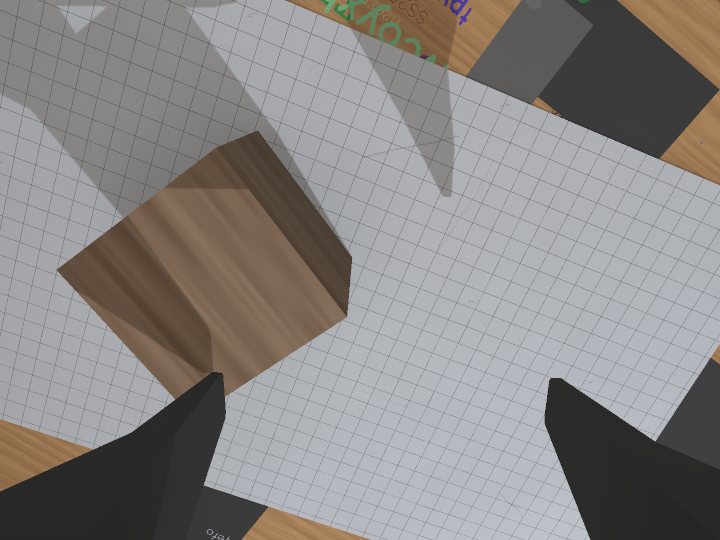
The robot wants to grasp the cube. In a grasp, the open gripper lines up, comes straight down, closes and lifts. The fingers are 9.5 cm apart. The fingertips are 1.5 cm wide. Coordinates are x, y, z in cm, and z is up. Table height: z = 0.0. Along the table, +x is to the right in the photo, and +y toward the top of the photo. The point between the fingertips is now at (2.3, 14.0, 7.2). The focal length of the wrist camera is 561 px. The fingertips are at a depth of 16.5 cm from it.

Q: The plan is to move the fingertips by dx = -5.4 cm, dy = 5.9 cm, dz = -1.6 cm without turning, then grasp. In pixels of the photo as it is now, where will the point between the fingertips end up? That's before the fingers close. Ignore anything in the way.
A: (201, 188)

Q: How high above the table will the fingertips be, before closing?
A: 5.6 cm

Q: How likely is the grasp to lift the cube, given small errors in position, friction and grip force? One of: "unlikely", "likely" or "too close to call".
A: unlikely

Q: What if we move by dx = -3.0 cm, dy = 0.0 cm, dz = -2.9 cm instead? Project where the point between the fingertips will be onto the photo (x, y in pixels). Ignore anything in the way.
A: (297, 351)

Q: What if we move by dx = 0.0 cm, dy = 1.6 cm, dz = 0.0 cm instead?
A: (386, 347)

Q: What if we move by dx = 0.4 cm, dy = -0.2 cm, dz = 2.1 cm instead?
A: (404, 444)
